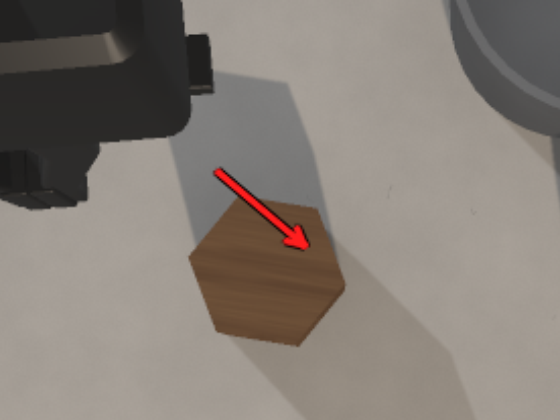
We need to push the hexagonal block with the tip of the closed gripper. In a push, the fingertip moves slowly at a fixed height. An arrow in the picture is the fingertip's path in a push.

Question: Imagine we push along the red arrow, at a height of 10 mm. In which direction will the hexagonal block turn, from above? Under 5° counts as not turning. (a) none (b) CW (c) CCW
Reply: b
